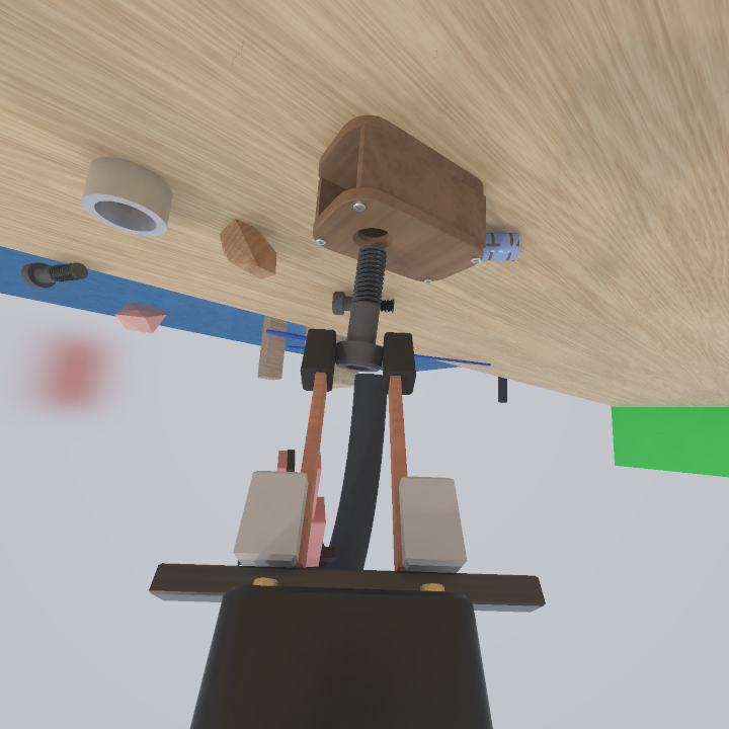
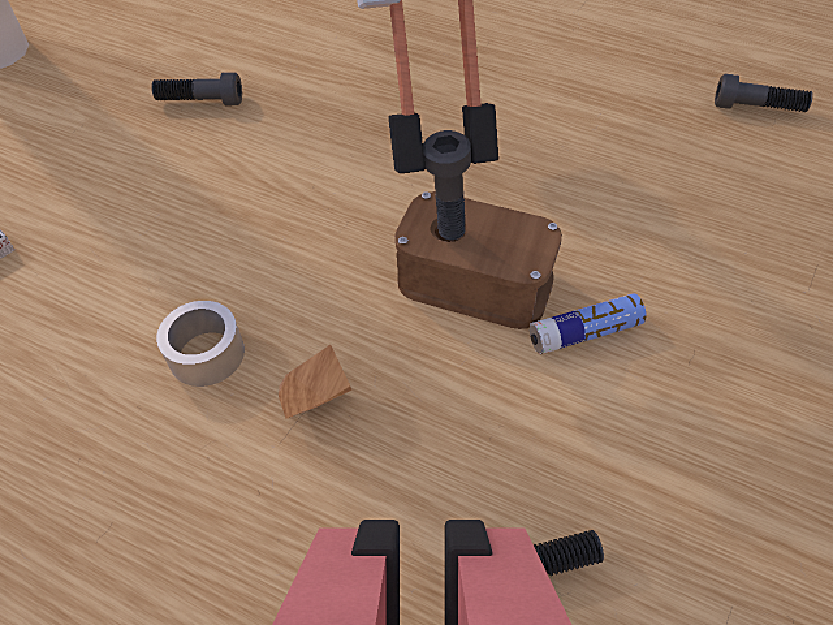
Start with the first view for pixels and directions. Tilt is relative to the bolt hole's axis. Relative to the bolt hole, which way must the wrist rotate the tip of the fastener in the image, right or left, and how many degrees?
Left, 4 degrees

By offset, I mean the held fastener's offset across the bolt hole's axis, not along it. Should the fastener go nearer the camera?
Yes
